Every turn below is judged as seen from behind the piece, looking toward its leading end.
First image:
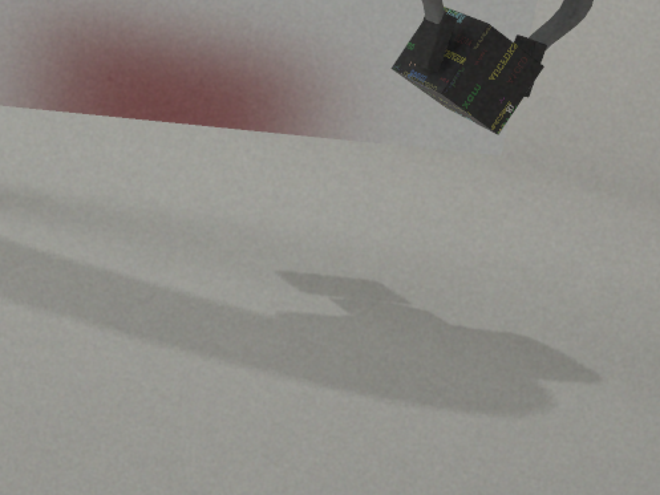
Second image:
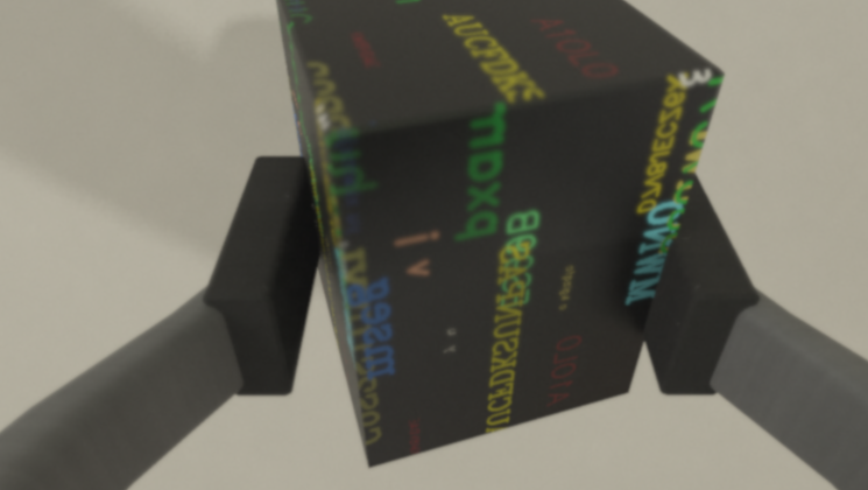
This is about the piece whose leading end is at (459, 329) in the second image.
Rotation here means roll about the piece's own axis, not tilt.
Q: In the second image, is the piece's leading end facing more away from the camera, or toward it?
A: away
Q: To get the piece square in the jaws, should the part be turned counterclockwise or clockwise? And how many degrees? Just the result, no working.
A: clockwise, 18°
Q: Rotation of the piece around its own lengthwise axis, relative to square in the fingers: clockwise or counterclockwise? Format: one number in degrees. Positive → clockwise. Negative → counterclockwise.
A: -18
